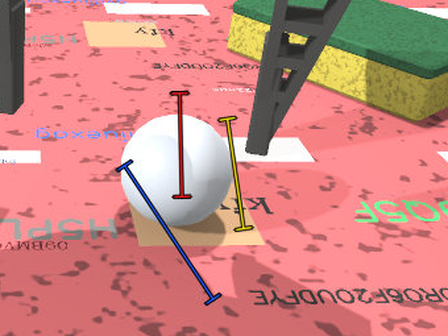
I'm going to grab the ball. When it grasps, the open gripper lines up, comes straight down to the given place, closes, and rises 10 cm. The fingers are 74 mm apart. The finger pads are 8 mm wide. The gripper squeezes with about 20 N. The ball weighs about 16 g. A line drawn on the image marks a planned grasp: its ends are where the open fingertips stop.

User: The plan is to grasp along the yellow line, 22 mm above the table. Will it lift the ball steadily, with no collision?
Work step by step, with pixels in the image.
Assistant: Open fingertips: [243, 228] and [227, 119]
Way in: clear.
The fingers overlap it by 8 mm from their tips.
They meet a corner or a slope.
That's too steep for friction to hold.
Answer: No.
